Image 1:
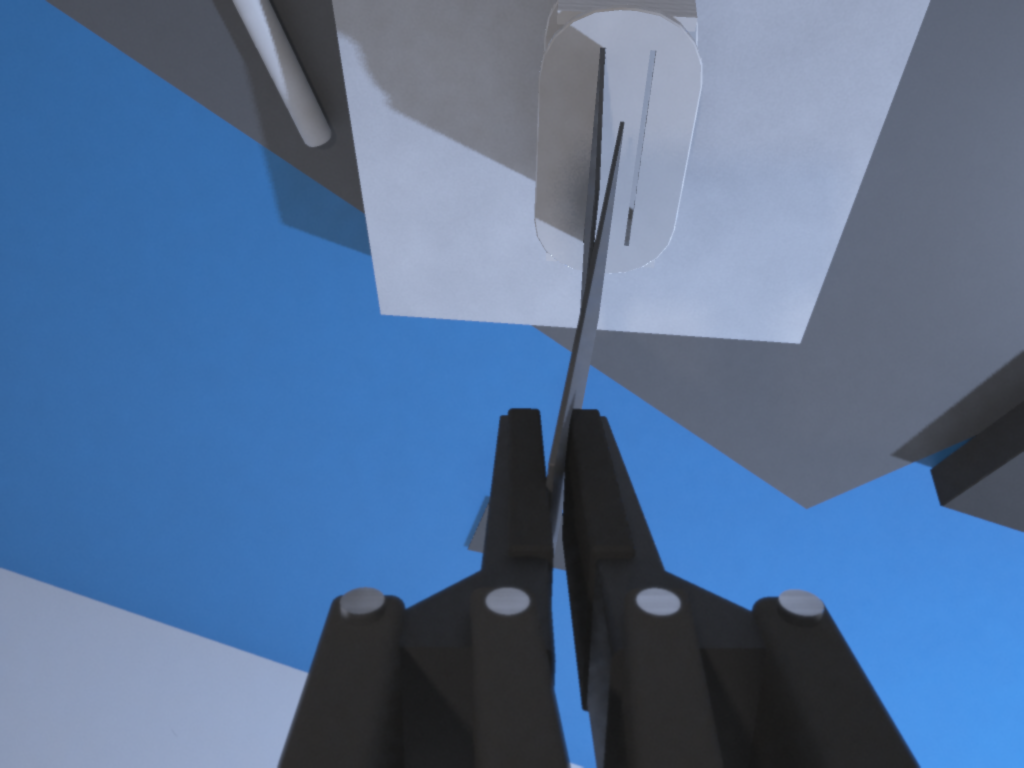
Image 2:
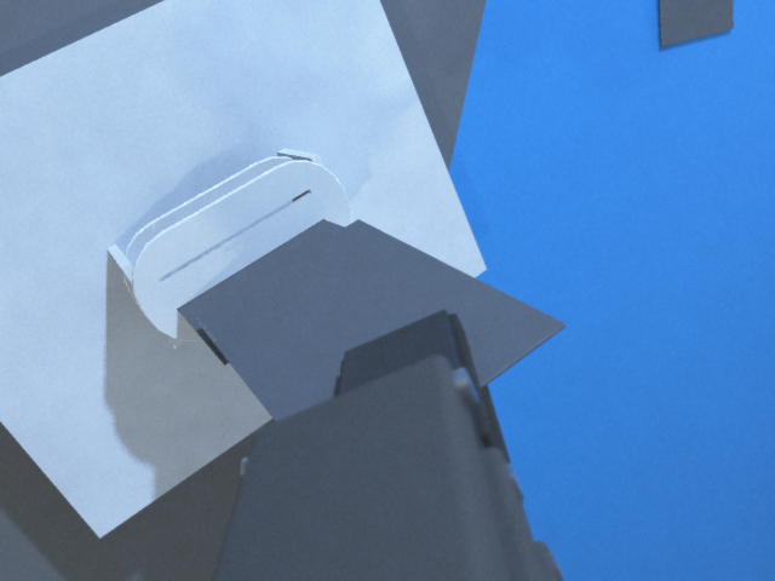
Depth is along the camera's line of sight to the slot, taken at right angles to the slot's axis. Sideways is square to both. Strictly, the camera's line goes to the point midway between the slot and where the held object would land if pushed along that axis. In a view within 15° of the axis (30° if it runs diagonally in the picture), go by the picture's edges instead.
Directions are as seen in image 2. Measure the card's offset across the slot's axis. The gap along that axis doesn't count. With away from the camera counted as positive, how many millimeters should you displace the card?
-6.5 mm

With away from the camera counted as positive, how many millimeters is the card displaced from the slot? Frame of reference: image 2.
6.5 mm

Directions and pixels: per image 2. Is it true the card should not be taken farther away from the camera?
Yes

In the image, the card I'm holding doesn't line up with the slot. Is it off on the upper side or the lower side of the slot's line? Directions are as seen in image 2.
lower

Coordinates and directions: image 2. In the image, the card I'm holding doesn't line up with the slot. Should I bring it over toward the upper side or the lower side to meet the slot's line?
upper

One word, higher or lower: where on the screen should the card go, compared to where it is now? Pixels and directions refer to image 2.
higher

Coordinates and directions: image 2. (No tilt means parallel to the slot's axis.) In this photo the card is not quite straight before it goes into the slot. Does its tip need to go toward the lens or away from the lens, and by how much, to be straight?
Away from the lens, 5°

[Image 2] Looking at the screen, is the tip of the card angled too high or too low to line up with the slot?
Too high

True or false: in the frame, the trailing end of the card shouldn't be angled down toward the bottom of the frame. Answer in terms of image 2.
True
